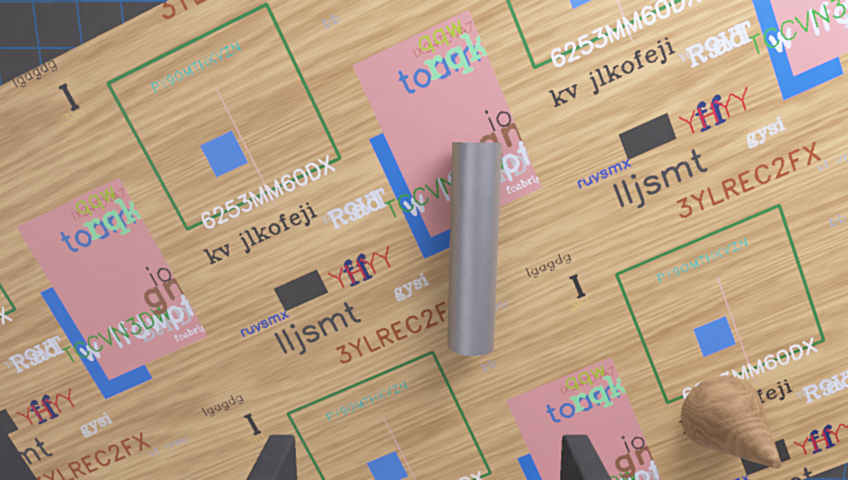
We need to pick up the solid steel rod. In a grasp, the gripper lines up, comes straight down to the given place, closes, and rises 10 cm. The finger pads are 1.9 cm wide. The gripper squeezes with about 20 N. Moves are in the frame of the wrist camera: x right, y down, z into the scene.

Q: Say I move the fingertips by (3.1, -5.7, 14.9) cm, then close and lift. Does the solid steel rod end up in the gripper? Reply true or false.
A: false

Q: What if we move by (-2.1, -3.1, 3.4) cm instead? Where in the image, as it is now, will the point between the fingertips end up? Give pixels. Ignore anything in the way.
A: (365, 337)

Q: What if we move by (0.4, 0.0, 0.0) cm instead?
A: (443, 469)
